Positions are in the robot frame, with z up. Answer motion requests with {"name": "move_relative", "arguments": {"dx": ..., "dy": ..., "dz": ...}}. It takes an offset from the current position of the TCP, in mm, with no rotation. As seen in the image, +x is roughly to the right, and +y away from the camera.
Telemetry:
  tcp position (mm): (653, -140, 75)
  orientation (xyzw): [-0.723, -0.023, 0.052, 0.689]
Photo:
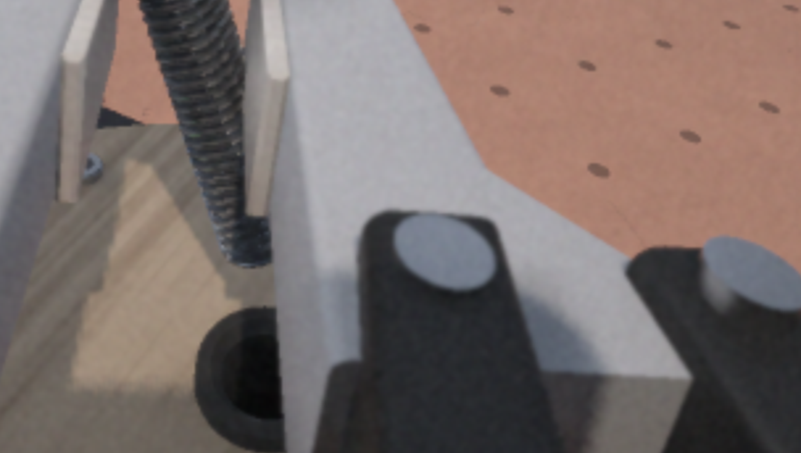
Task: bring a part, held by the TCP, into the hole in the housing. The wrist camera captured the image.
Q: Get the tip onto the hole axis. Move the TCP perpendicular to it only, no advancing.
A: {"name": "move_relative", "arguments": {"dx": 2, "dy": -9, "dz": 0}}
